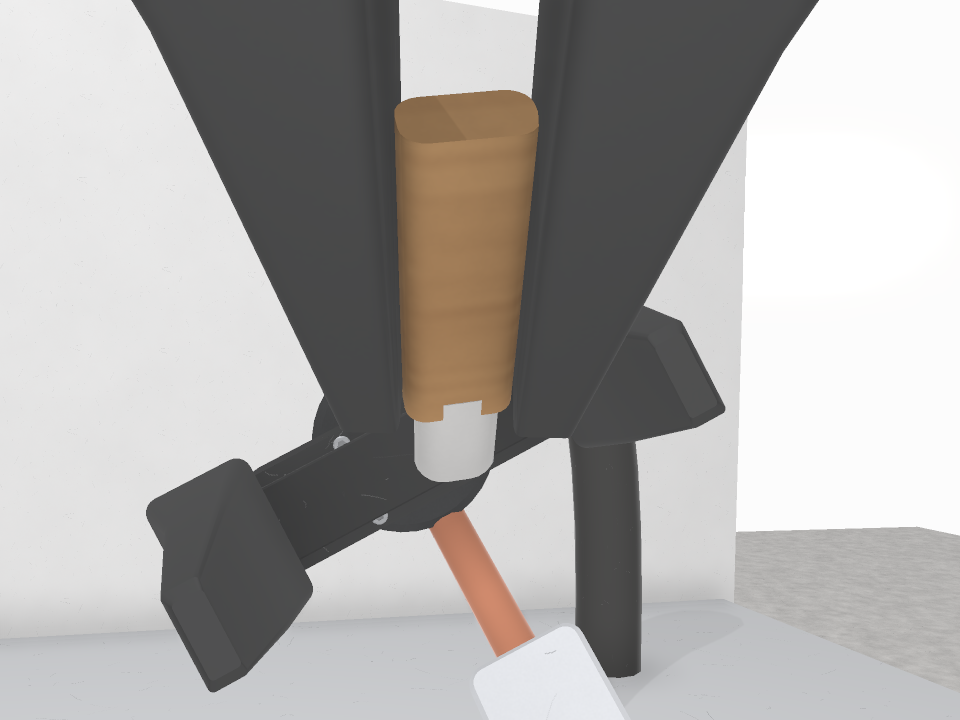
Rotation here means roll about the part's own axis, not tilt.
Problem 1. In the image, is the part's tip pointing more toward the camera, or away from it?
away
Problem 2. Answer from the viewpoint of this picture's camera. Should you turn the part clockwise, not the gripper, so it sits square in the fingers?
yes
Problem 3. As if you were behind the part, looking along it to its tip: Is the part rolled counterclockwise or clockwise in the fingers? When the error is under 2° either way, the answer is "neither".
counterclockwise
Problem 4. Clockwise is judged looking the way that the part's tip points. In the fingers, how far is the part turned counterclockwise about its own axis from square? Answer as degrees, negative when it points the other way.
12
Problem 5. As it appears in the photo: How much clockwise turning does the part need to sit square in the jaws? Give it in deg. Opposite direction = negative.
12
